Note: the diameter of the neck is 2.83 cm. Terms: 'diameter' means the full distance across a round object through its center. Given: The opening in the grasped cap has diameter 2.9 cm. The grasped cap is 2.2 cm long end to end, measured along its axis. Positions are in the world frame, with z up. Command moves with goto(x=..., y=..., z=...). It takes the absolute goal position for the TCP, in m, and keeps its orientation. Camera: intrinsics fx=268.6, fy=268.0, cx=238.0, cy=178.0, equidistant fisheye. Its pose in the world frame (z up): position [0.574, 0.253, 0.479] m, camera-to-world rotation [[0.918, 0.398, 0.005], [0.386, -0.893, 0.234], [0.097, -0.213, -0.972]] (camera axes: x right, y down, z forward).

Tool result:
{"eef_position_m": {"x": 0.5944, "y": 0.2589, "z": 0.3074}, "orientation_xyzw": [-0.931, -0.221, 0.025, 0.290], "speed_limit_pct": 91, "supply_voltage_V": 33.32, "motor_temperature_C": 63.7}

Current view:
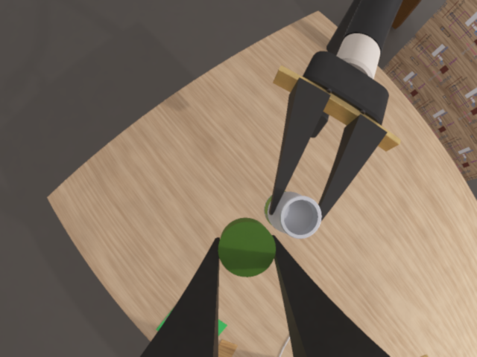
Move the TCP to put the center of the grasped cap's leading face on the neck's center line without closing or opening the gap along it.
goto(x=0.6217, y=0.2871, z=0.3128)

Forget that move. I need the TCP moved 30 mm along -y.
goto(x=0.5944, y=0.2289, z=0.3074)
